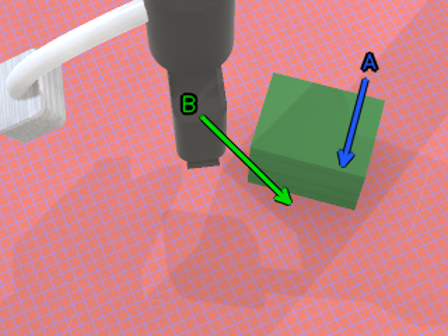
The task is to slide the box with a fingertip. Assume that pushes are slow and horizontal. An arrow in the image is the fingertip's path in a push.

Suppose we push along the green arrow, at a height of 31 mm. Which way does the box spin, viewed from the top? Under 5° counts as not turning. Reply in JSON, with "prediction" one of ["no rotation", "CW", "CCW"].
{"prediction": "CCW"}
